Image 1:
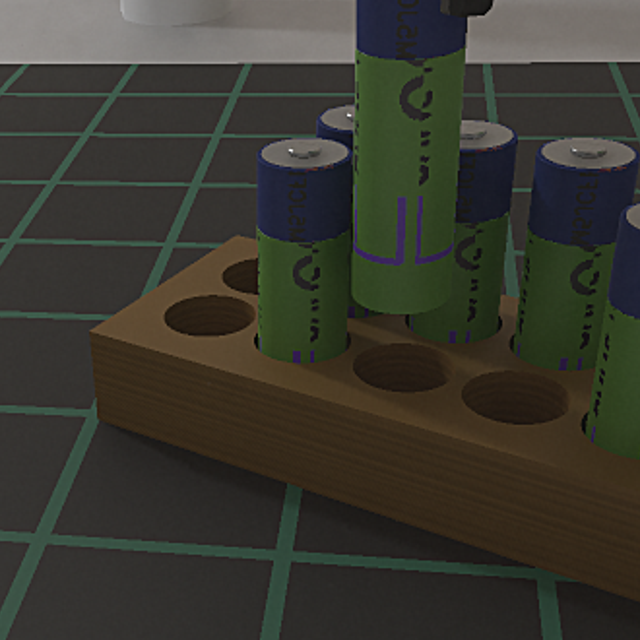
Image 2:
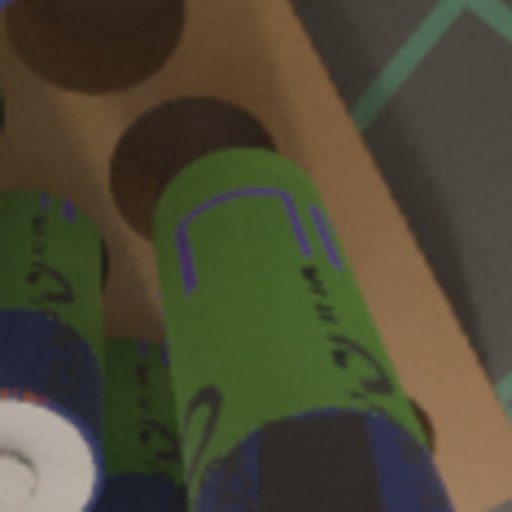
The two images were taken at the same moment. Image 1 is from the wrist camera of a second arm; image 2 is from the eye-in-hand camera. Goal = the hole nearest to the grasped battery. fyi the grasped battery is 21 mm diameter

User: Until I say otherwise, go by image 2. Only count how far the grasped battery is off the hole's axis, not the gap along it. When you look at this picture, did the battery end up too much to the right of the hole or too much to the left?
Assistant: right
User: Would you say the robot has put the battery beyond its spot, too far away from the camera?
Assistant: No
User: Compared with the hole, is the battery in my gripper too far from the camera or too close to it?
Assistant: It's too close to the camera.
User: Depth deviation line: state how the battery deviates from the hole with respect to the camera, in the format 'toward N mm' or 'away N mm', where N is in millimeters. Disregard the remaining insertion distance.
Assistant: toward 2 mm
